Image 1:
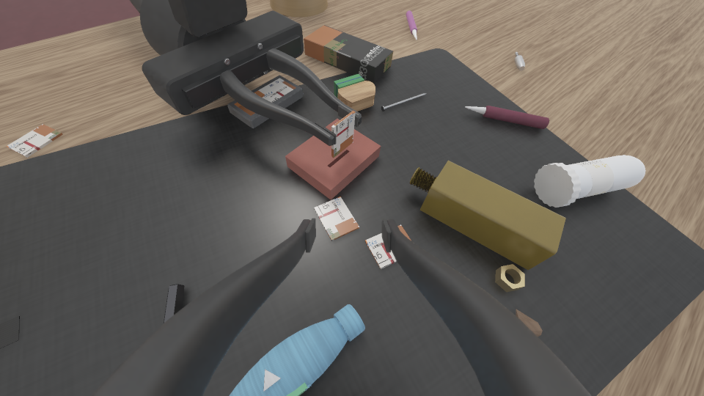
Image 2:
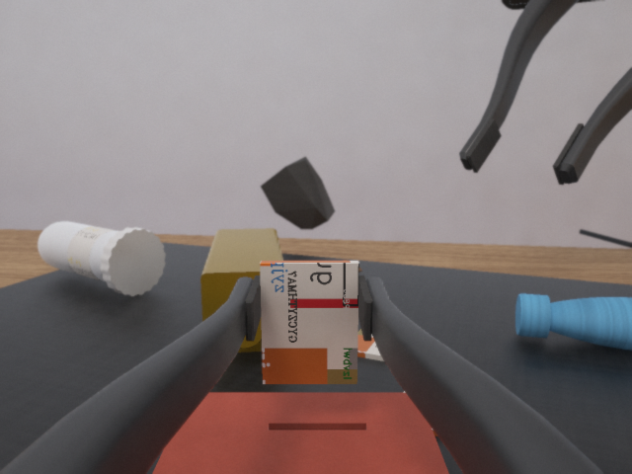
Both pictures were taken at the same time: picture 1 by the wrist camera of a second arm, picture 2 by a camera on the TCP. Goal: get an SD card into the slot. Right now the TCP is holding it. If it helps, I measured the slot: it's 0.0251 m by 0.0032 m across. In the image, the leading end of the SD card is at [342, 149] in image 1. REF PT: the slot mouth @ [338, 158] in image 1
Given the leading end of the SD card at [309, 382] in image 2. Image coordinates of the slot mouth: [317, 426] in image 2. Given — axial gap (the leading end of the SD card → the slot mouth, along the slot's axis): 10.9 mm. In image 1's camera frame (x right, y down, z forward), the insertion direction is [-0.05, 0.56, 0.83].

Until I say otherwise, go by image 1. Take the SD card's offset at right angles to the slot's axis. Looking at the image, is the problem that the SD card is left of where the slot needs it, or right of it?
It's right of it.
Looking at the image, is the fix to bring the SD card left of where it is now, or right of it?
The fix is to bring it left.
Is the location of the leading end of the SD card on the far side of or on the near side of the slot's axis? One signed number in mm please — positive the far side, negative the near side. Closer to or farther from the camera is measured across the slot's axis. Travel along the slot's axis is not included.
-0.1
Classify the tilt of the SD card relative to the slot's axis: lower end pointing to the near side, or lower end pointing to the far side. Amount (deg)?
0 degrees
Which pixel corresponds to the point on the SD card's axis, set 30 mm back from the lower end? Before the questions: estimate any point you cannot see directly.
[343, 120]
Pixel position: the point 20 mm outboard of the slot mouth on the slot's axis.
[339, 141]
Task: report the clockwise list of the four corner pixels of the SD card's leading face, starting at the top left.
[331, 156], [351, 141], [353, 142], [333, 158]
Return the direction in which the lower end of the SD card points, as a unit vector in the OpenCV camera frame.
[-0.05, 0.56, 0.83]
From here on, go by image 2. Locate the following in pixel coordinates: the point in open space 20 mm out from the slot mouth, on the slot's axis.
[317, 353]
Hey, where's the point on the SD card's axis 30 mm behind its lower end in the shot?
[309, 269]
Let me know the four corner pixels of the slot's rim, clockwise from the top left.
[268, 423], [366, 423], [367, 430], [267, 430]
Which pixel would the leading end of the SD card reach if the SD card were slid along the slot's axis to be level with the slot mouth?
[310, 421]
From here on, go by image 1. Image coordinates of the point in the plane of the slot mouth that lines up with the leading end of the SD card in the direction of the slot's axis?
[342, 158]
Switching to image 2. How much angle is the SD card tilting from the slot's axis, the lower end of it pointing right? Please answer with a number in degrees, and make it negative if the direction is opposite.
0
